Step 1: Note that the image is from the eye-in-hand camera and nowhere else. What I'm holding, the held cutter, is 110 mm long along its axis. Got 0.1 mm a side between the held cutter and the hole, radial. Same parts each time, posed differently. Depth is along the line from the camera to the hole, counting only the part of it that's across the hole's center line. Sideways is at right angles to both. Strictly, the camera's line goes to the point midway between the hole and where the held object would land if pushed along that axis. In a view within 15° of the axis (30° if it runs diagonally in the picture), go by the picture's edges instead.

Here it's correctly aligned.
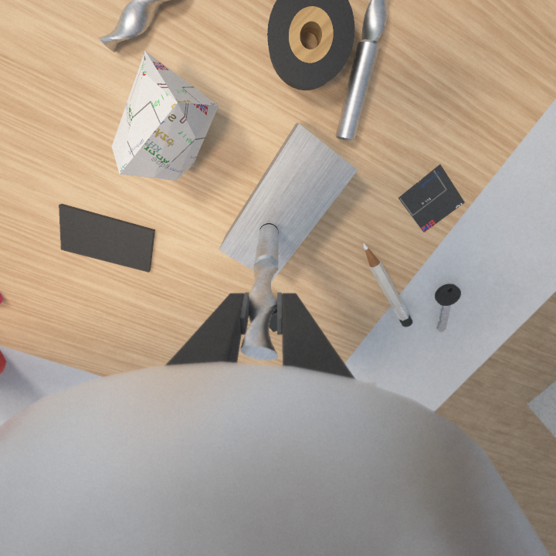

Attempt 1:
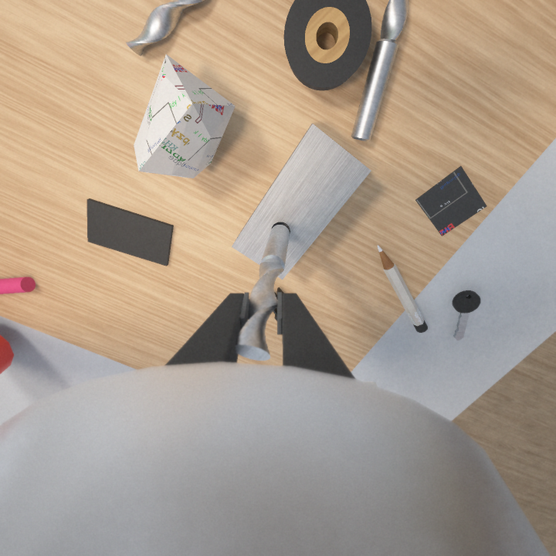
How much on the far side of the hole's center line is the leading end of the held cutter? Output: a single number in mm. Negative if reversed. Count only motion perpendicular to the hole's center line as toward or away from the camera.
0
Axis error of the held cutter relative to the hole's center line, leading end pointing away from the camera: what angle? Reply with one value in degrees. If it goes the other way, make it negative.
0
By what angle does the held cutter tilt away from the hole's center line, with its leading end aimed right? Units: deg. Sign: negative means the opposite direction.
0

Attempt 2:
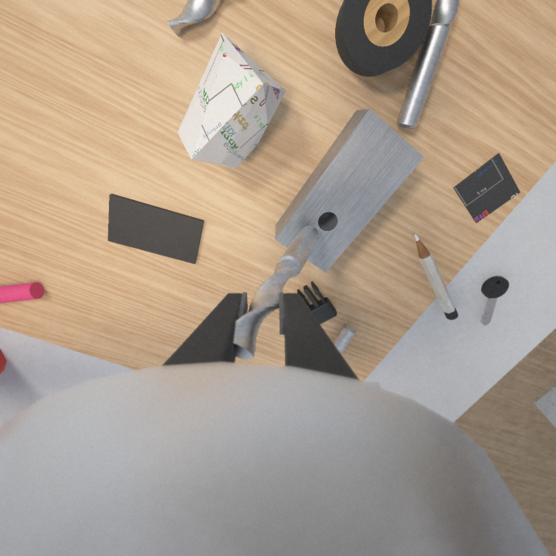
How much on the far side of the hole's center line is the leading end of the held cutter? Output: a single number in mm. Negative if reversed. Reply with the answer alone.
+2
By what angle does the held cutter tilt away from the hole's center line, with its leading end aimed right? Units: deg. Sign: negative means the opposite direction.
+16

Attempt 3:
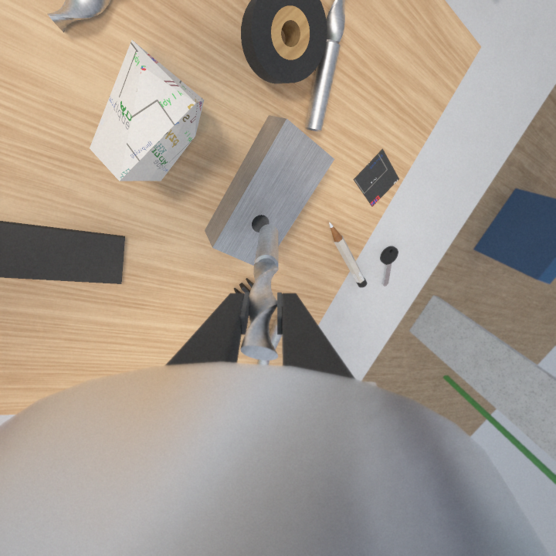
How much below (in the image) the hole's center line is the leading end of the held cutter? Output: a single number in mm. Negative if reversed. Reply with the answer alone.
+2
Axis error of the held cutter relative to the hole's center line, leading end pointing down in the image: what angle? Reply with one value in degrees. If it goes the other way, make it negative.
+4
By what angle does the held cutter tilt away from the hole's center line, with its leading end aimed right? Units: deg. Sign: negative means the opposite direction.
+21

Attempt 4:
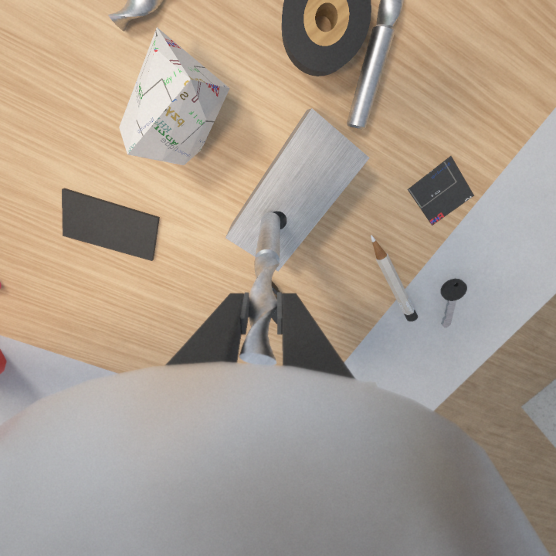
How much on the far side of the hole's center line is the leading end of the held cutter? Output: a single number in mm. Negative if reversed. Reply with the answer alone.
0
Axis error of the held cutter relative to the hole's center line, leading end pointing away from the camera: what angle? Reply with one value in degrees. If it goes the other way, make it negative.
-6
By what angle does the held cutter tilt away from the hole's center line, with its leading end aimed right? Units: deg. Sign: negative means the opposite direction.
+1

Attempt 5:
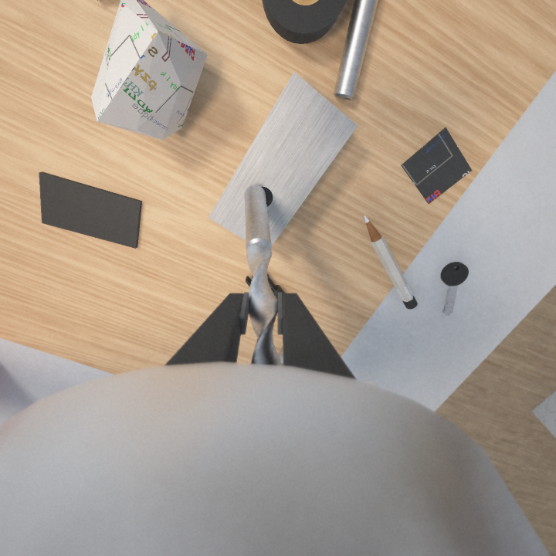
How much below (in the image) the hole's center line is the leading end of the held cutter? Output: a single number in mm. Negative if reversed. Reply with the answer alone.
-3
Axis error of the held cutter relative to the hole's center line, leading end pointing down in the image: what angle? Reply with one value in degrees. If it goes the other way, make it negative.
-20
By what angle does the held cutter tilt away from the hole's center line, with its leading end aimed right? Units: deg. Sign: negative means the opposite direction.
-5

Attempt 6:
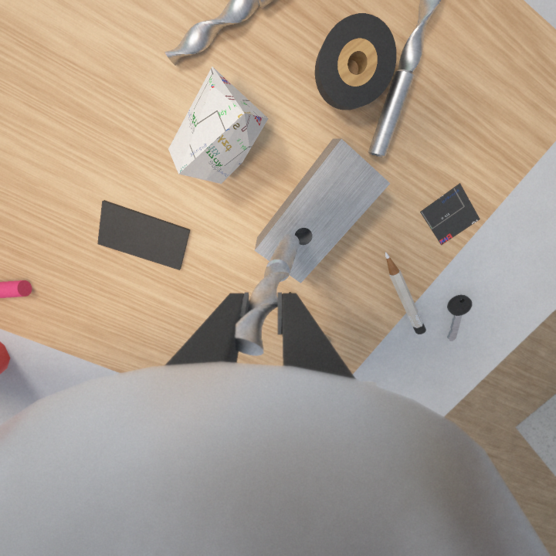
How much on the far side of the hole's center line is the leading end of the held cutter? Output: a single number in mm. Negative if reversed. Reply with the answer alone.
-3
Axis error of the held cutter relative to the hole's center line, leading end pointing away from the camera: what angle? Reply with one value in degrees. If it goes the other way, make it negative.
+4
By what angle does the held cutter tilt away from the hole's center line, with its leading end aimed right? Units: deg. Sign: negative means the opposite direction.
+9

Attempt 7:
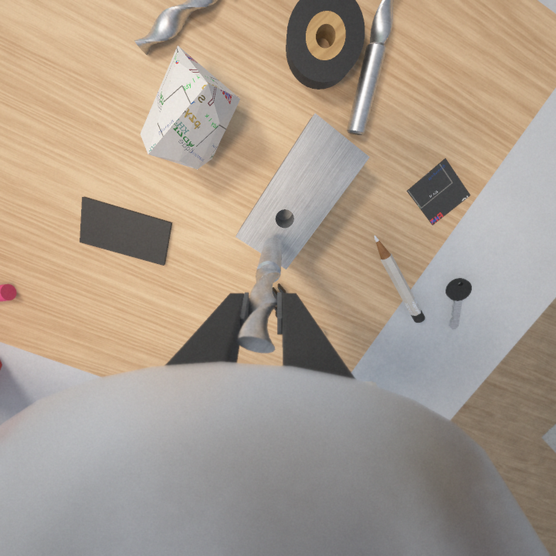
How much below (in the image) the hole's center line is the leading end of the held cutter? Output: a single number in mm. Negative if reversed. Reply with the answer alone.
+16
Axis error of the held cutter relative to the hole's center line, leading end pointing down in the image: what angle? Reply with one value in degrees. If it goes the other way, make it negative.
0
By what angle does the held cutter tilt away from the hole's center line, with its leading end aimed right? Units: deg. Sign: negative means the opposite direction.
+2
